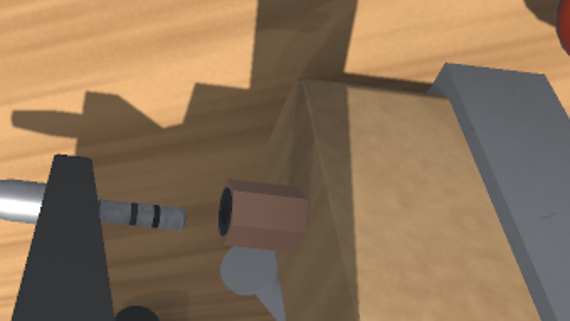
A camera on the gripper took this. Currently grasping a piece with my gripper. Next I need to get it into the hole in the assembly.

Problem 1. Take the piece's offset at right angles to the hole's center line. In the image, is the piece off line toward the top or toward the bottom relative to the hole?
Toward the bottom
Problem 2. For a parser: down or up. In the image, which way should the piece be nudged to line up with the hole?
up
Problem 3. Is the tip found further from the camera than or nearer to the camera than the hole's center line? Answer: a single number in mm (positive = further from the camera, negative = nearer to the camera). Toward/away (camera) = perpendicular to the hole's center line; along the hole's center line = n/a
0.3
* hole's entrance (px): [225, 211]
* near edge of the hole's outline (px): [228, 211]
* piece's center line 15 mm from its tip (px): [89, 209]
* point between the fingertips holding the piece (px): [67, 183]
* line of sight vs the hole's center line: 76°
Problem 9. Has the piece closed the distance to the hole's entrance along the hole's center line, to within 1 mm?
no
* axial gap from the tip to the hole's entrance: 6.1 mm
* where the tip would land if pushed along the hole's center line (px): [223, 224]
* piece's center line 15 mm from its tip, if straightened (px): [89, 209]
